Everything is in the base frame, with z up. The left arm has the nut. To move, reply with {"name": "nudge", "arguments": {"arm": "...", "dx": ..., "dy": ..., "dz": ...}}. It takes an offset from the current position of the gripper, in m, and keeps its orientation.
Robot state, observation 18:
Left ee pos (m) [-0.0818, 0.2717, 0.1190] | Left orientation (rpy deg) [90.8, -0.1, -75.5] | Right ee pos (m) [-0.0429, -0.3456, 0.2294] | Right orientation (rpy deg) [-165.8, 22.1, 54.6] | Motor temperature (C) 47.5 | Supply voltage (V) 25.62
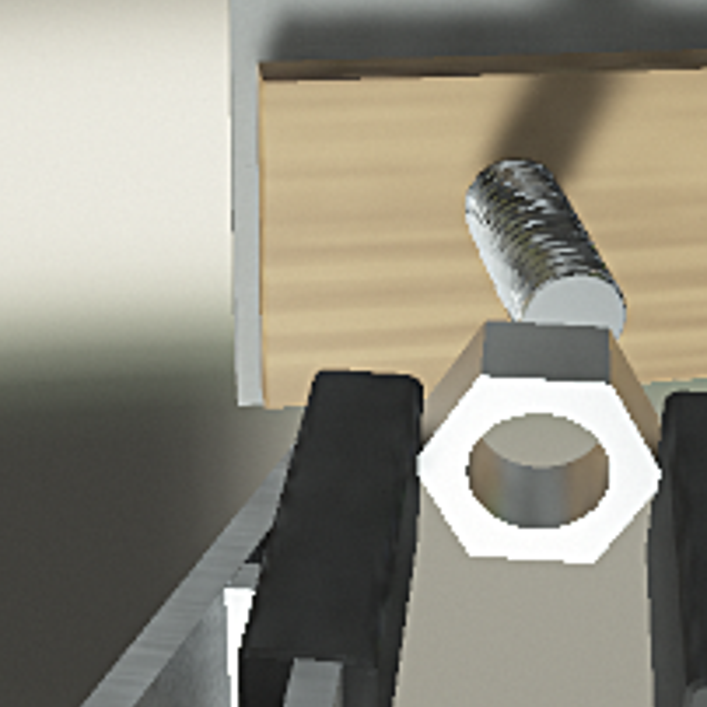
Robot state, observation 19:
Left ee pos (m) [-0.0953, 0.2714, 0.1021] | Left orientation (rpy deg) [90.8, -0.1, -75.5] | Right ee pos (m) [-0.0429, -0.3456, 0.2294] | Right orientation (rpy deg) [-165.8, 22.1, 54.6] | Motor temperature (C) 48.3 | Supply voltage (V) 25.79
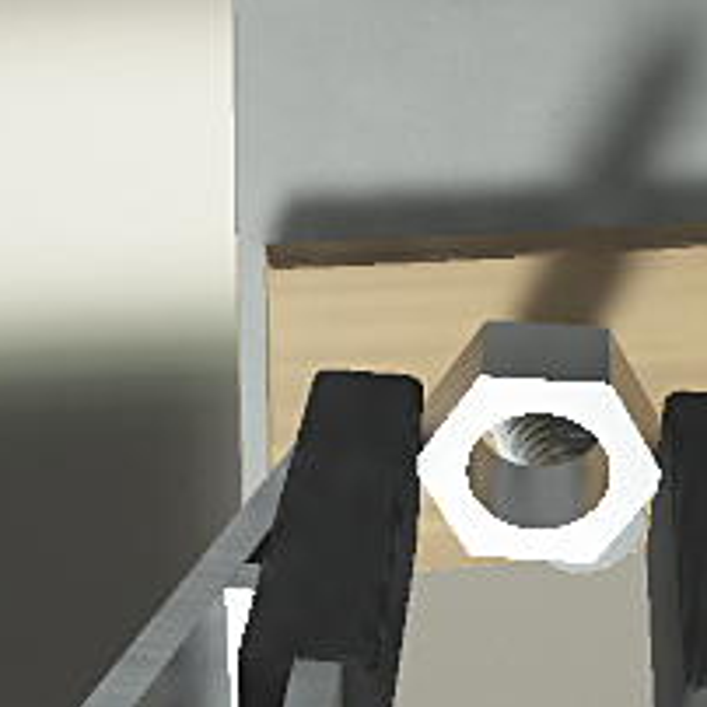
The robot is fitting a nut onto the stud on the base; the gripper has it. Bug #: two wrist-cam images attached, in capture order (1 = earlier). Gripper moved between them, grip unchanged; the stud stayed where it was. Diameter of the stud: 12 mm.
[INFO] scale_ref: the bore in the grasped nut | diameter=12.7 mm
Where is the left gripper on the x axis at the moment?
-0.0953 m
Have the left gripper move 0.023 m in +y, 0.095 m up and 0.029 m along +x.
{"name": "nudge", "arguments": {"arm": "left", "dx": 0.0290, "dy": 0.0230, "dz": 0.0950}}
